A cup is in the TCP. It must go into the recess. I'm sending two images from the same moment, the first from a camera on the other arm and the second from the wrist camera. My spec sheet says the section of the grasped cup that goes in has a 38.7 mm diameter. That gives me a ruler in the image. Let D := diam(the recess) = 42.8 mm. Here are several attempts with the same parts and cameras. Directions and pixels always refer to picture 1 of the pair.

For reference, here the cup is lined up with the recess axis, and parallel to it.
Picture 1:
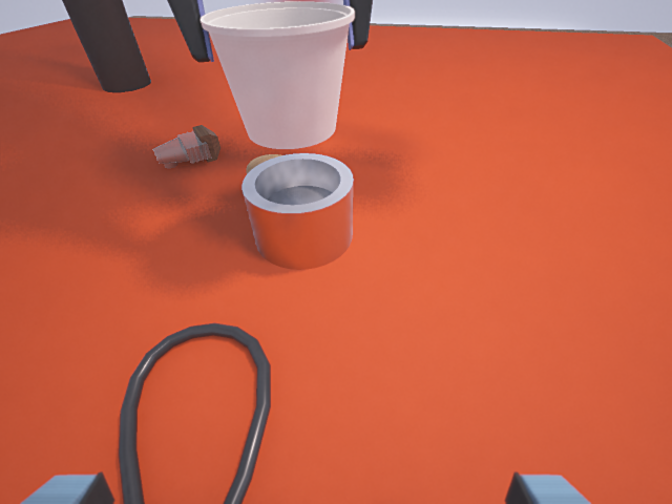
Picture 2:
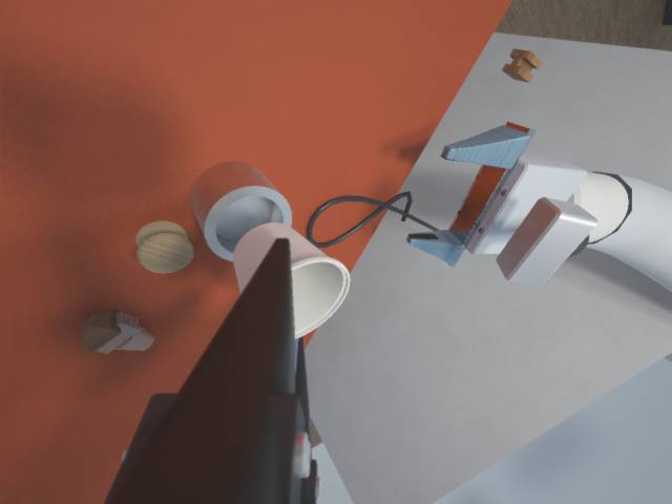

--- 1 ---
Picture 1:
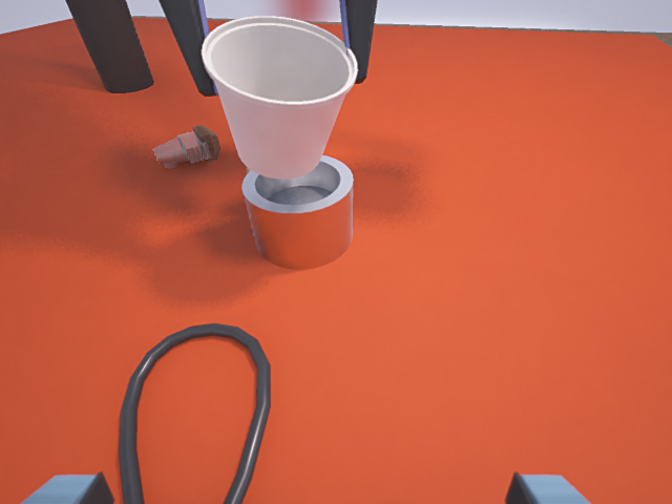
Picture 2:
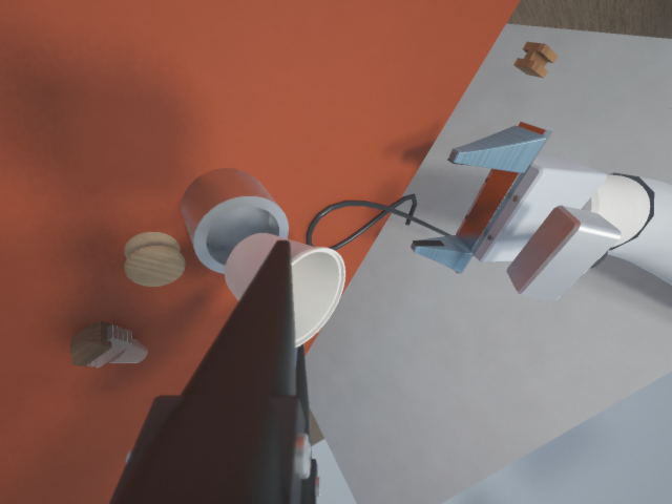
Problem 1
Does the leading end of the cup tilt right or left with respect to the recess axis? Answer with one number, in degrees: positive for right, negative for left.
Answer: -7.9

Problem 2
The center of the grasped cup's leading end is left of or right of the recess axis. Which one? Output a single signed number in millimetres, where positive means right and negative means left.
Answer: -6

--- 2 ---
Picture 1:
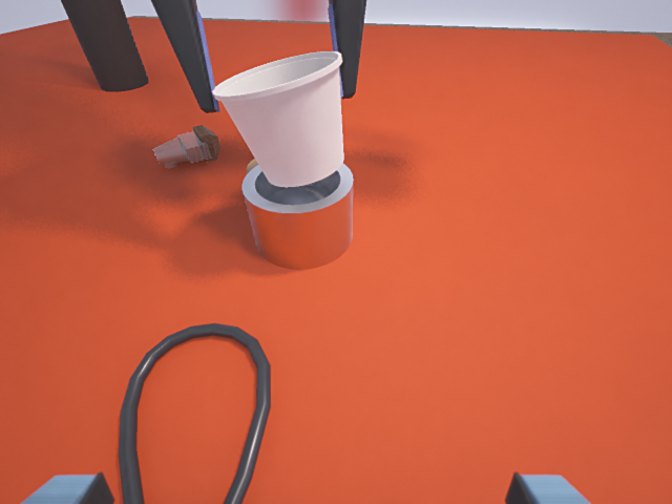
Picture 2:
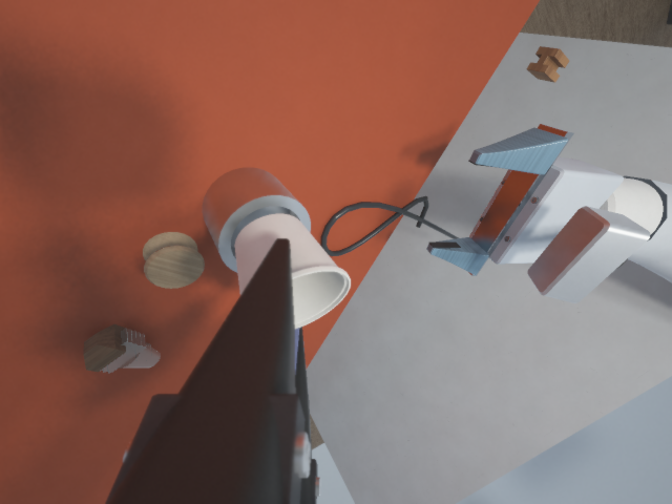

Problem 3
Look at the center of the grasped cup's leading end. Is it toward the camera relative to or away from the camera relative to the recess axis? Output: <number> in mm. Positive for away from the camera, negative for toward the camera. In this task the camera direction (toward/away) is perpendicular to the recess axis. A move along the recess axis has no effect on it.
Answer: +1

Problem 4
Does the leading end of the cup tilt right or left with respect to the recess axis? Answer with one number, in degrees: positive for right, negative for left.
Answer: +10.6

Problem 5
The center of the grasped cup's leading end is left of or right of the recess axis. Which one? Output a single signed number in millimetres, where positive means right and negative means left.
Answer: +4

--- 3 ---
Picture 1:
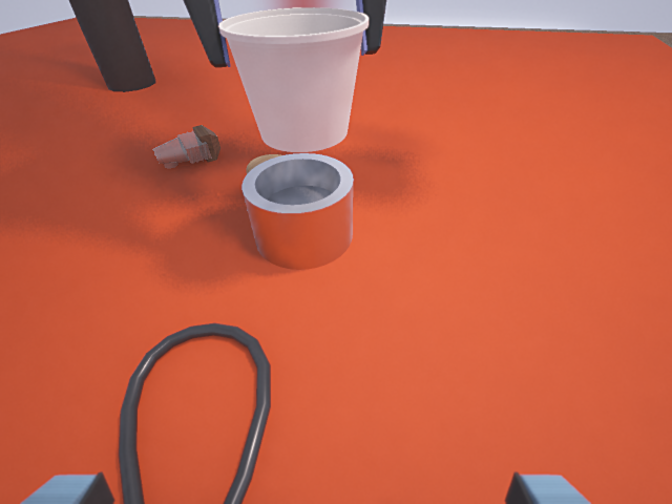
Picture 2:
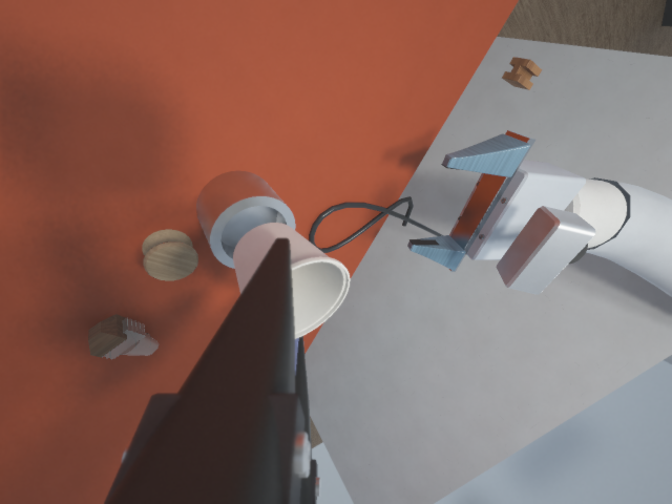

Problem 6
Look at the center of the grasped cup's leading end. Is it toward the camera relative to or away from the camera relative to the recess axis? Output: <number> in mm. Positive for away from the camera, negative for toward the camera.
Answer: +1

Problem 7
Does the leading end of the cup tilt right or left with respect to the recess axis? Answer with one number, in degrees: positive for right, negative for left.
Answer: 0.0

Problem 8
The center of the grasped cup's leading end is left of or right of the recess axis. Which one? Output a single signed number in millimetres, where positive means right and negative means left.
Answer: +5

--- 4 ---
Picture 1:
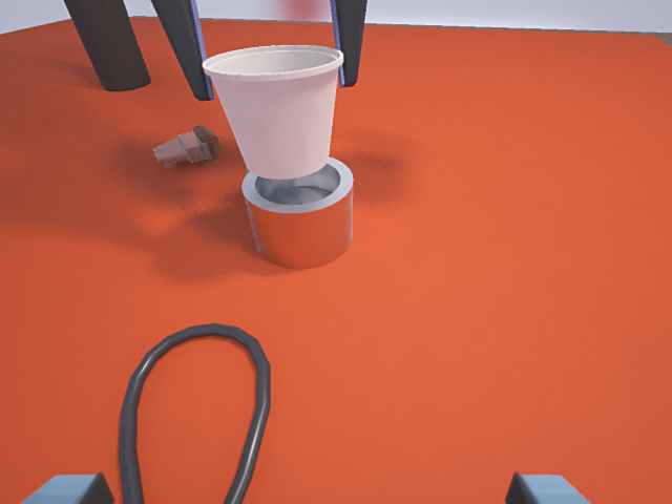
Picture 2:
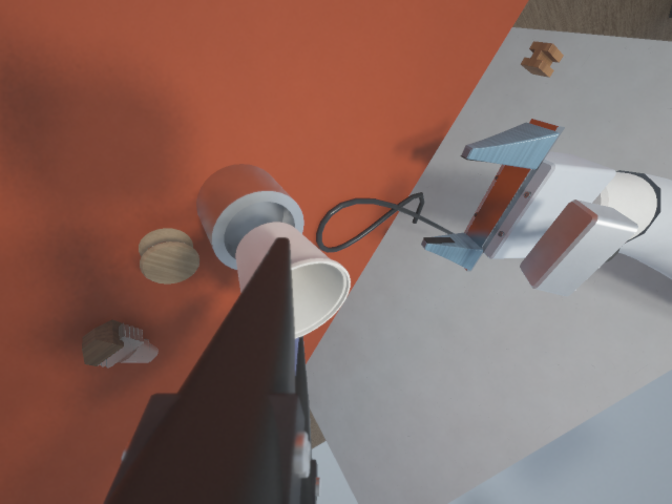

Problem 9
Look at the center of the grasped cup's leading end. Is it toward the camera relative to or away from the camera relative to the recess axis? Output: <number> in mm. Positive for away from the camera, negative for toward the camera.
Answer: 0

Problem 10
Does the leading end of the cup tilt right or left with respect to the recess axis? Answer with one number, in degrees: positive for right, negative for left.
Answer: 0.0

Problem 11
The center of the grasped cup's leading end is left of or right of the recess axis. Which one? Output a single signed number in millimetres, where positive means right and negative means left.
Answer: -4
